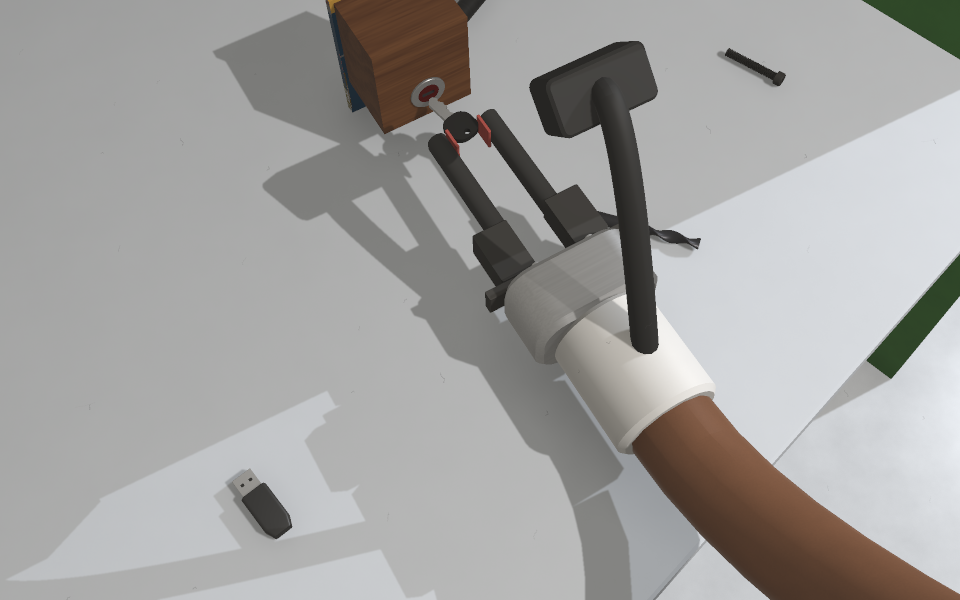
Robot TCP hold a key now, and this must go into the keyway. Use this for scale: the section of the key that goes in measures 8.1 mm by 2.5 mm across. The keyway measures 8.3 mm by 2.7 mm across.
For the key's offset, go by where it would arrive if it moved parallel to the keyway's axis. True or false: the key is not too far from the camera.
False
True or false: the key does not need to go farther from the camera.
True
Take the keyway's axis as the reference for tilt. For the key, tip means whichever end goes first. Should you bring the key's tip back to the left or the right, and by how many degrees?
The right, 11°
